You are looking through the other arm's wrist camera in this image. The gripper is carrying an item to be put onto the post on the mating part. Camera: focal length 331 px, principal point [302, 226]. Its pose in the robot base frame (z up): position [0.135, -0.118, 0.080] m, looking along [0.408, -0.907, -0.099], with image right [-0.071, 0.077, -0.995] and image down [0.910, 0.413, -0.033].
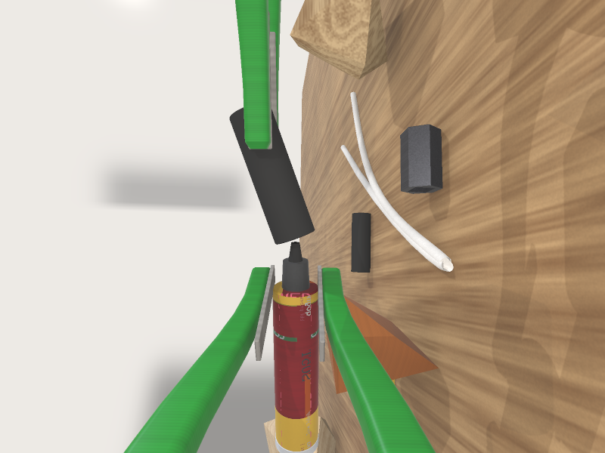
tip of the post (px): [295, 242]
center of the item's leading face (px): [295, 237]
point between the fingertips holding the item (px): [264, 149]
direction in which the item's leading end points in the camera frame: [0.34, 0.94, 0.07]
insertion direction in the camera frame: [0.00, 0.98, 0.19]
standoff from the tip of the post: 0.27 cm
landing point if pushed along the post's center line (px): [295, 244]
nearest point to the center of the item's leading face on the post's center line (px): [295, 235]
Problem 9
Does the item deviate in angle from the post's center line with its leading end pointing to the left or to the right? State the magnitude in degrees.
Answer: right, 19 deg
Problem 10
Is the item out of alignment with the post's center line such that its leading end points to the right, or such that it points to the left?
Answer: right
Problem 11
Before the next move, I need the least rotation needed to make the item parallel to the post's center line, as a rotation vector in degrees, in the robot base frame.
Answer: [4, -18, -9]
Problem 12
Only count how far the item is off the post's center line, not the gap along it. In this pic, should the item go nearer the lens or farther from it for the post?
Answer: Farther
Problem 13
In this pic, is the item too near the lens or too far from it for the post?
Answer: Too near
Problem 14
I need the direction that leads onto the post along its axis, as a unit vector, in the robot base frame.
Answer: [0.97, 0.23, -0.06]
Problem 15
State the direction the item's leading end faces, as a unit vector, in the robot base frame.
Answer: [0.86, 0.35, -0.37]
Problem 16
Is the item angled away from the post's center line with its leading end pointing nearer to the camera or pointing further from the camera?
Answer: nearer
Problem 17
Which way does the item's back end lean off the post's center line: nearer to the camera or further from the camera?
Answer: further
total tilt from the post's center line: 21 deg
